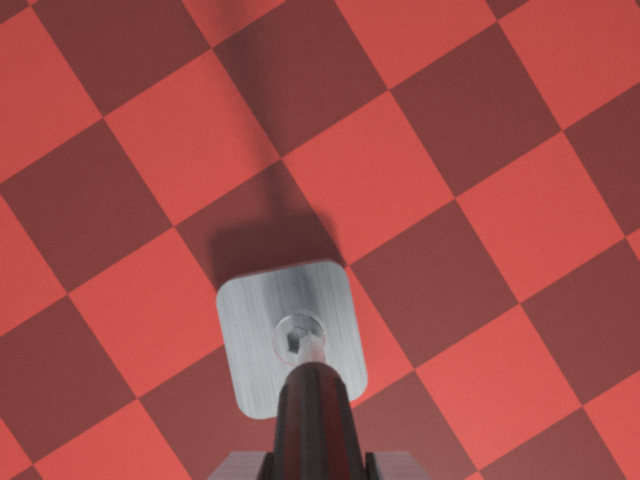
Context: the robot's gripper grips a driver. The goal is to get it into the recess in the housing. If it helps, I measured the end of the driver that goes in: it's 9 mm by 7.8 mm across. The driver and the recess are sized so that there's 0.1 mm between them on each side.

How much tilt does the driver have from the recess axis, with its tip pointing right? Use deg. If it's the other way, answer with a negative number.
-1
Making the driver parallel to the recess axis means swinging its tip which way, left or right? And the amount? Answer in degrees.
1 degree right
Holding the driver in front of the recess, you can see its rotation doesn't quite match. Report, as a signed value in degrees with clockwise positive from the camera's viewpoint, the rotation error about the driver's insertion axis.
+11 degrees
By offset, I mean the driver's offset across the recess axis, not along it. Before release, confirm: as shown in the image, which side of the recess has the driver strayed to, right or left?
Right
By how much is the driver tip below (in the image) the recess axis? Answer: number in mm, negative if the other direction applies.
1
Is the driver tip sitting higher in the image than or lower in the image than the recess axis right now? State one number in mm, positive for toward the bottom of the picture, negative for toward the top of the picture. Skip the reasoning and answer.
1
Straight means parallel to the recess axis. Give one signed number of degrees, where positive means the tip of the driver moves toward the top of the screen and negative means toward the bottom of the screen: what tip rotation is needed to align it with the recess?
-3
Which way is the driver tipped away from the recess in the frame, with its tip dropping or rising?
rising
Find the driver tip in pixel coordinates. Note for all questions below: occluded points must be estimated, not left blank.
(310, 345)
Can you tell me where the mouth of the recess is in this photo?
(298, 340)
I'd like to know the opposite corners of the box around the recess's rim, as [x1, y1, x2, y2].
[286, 328, 310, 352]
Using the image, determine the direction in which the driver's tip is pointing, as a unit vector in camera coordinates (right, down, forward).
[-0.04, -0.11, 0.99]
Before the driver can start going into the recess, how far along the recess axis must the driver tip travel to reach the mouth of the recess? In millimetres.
Hard to tell when looking along the axis: about 0 to 14 mm. A side view would help.
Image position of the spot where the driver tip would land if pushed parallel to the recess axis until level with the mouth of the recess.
(310, 342)
